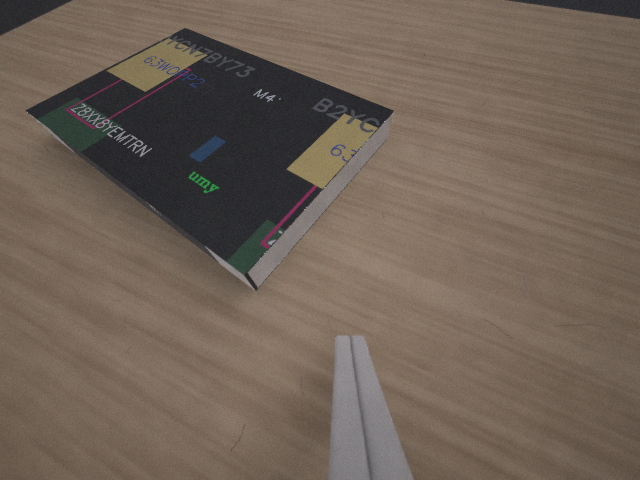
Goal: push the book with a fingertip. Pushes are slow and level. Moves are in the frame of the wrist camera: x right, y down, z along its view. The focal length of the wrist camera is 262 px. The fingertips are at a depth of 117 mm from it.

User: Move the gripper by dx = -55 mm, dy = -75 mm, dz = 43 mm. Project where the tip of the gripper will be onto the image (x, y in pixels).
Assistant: (250, 197)

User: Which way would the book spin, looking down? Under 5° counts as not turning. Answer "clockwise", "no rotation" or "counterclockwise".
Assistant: no rotation

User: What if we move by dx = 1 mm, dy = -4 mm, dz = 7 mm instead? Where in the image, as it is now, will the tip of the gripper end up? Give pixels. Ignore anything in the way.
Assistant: (350, 333)

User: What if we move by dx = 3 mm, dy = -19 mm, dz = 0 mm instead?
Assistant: (355, 305)

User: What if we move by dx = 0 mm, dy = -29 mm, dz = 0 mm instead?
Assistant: (349, 282)
